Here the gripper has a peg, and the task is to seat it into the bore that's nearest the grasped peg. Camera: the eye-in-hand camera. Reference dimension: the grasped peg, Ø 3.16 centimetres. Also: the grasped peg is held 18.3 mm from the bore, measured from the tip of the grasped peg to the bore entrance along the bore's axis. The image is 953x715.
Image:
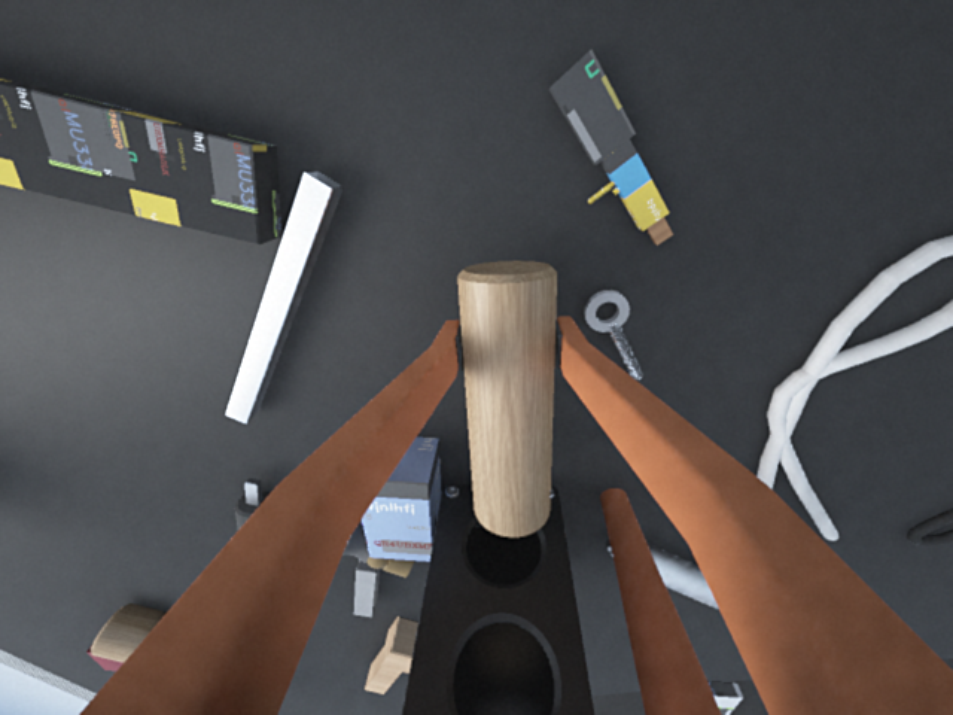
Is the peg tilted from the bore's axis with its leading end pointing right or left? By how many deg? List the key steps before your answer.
Leading end at [511, 508]
50 mm back along its center line: [509, 405]
If it were straight, that would be at [509, 415]
The difference has a component of 0.5 px right
At about 2.76 px/mm, that's 0.5 / 2.76 = 0.2 mm
Its tail end leans asin(0.2 / 50) = 0° that way
=> 0 degrees
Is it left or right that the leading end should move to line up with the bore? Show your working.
Leading end at [511, 508], bore at [503, 543]
Gap along the axis ≈ 18.3 mm
Pushed straight in, it lands at [512, 535]
Its miss has a component of 9.3 px right
Scale that way ≈ 2.26 px/mm
Offset = 9.3 / 2.26 = 4.1 mm
=> Left
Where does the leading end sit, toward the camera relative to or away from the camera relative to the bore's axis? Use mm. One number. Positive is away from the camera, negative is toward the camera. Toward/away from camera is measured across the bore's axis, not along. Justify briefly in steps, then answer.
Leading end at [511, 508], bore at [503, 543]
Gap along the axis ≈ 18.3 mm
Pushed straight in, it lands at [512, 535]
Its miss has a component of 7.9 px away from the camera
Scale that way ≈ 2.14 px/mm
Offset = 7.9 / 2.14 = 3.7 mm
=> 3.7
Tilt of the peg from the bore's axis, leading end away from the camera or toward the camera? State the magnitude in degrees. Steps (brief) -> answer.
If it were straight, the peg would be seen about 37° from end-on
It's seen about 44° from end-on
Its tail end leans 44 - 37 = 7° away from the camera, so its leading end points toward the camera
=> 7 degrees toward
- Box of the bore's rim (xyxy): [465, 510, 541, 583]
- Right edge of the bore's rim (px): [541, 543]
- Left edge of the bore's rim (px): [465, 543]
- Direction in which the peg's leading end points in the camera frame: [0.05, 0.93, 0.37]
